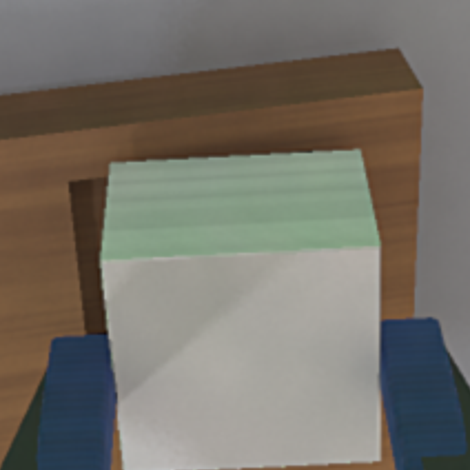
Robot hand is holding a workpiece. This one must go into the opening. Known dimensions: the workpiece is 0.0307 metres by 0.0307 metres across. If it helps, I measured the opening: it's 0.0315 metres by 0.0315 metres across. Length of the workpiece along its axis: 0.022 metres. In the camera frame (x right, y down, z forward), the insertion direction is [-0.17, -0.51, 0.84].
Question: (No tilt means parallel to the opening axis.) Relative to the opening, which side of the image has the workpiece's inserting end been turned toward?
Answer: Right
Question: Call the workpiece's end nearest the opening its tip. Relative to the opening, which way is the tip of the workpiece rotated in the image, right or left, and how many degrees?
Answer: Right, 8 degrees
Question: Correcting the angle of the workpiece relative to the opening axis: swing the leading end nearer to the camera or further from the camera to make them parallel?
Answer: Nearer
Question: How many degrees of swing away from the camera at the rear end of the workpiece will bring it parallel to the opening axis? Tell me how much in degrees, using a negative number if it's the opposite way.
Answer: 5
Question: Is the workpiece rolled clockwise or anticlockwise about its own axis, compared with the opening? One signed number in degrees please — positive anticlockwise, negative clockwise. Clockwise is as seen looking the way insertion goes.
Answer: 0
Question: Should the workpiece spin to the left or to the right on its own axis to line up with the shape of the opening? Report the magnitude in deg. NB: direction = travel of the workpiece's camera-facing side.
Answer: 0°
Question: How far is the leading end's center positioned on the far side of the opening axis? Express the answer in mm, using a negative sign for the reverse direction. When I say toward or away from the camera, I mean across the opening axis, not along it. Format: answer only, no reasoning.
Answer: -3
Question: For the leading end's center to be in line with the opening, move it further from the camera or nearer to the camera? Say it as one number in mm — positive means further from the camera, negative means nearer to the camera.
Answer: 3
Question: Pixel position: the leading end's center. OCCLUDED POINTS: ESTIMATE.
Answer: [240, 259]
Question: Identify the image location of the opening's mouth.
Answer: [198, 265]
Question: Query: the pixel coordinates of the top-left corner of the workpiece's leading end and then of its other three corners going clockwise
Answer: [110, 162], [360, 148], [361, 350], [130, 362]
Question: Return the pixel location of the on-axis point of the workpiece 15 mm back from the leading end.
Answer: [244, 330]
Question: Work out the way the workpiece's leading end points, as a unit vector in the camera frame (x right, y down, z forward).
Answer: [-0.01, -0.48, 0.88]
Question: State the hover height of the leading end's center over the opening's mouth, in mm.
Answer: 5
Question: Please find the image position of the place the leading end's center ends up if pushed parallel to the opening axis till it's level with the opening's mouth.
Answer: [233, 236]
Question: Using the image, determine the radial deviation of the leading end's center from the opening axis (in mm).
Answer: 6
